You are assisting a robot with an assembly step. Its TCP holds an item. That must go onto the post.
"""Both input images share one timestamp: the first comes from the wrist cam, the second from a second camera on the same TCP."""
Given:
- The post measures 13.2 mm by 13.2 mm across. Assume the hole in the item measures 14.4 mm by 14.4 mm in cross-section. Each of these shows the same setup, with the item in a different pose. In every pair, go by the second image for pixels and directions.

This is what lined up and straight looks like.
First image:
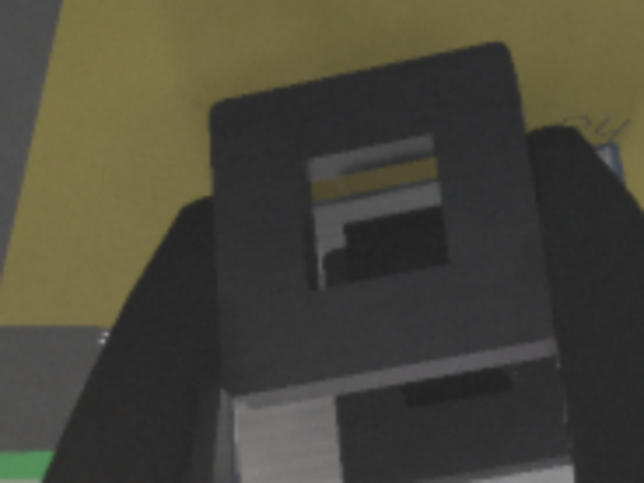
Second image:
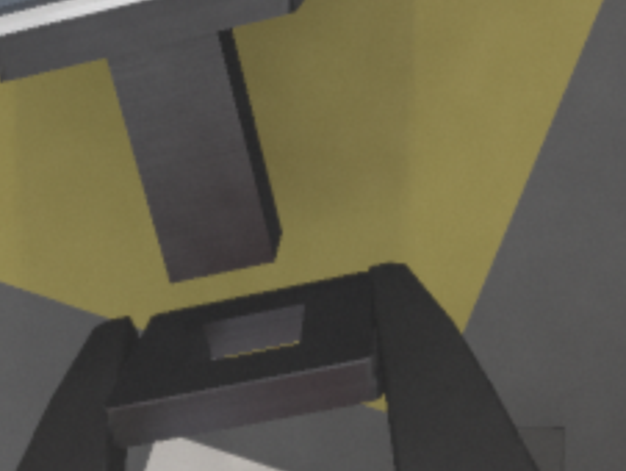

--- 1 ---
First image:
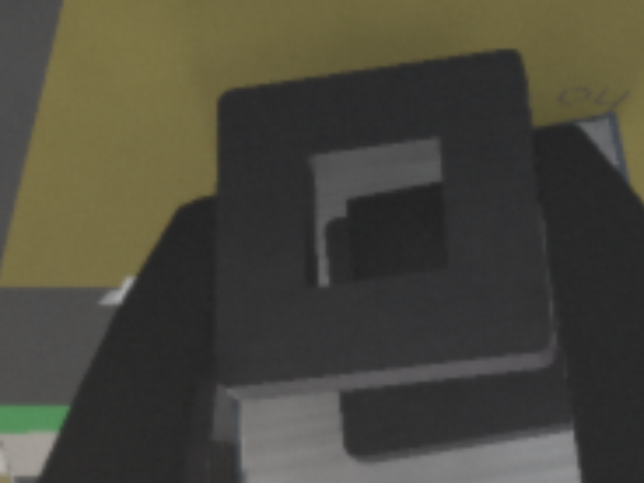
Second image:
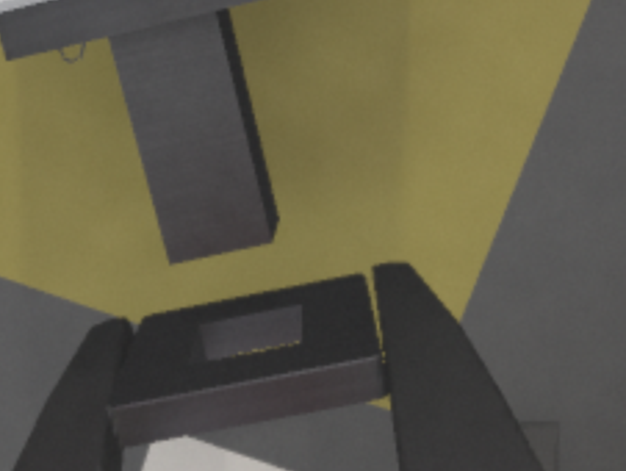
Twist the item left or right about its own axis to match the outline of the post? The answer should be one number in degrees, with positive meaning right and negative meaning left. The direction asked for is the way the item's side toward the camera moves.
-2.8
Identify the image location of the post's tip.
(226, 241)

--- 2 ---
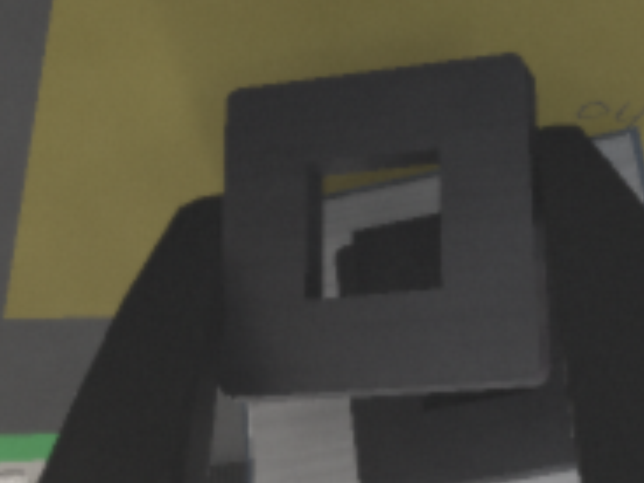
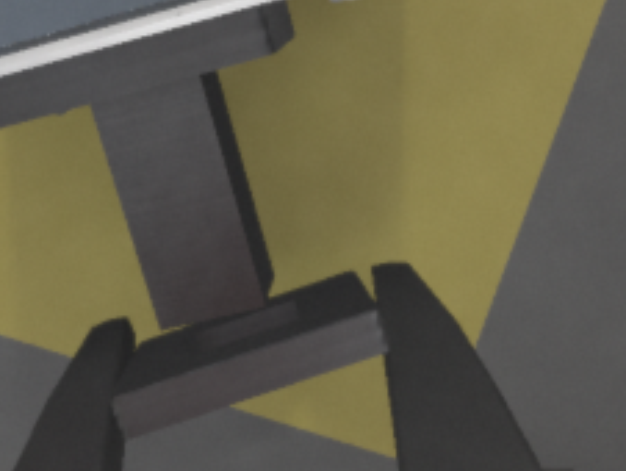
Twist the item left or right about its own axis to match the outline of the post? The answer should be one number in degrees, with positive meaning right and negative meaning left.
-7.8
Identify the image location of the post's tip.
(220, 302)

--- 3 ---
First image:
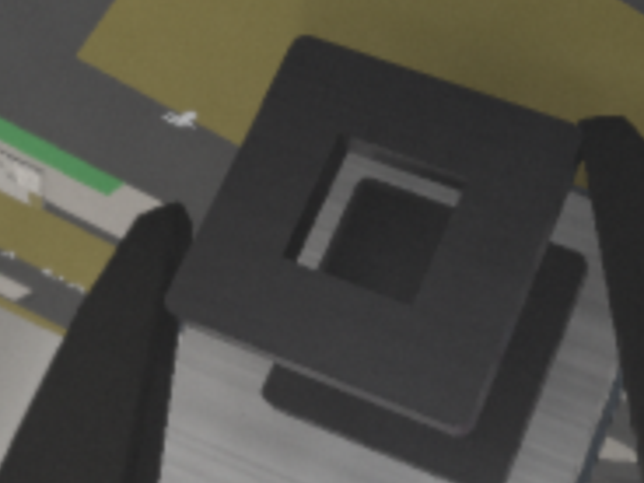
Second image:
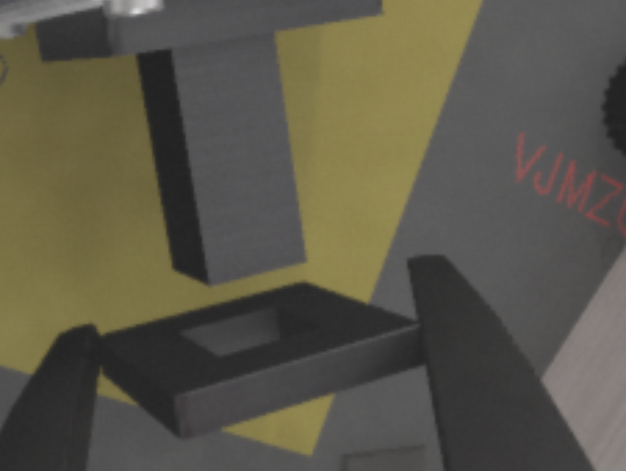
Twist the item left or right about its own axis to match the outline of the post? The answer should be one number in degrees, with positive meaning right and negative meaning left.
0.0
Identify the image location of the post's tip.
(238, 266)

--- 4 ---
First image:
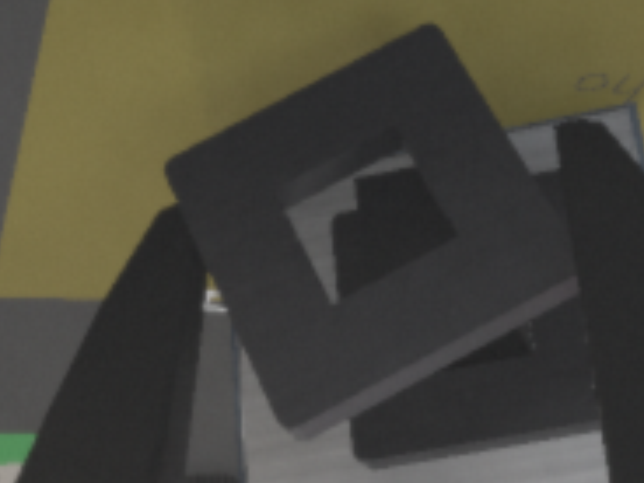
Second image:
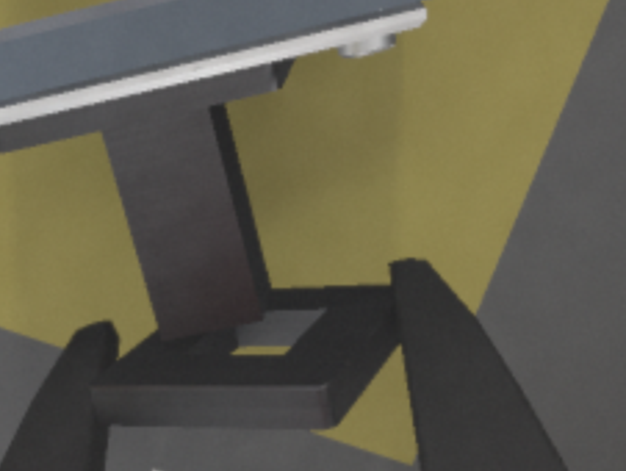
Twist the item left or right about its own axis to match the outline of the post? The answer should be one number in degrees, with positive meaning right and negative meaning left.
19.9
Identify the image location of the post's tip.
(218, 312)

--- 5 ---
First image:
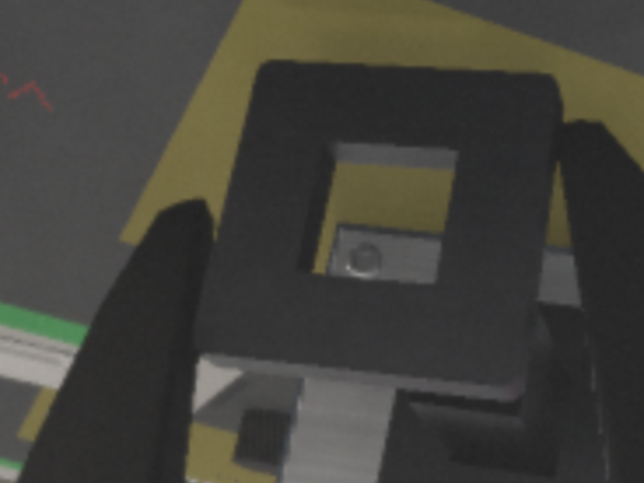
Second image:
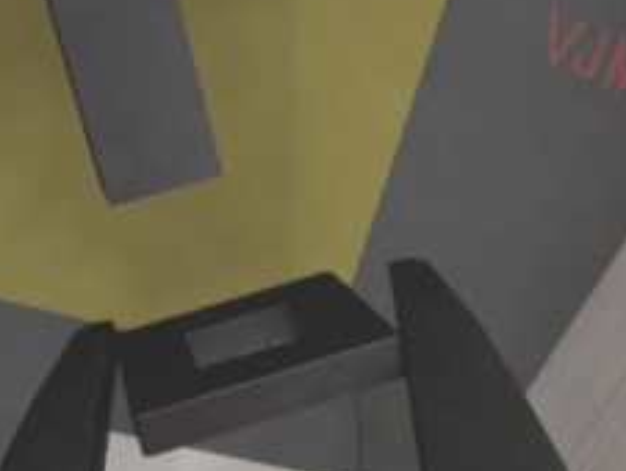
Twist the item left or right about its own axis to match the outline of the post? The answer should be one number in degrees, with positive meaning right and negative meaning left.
1.6
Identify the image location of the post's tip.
(159, 182)
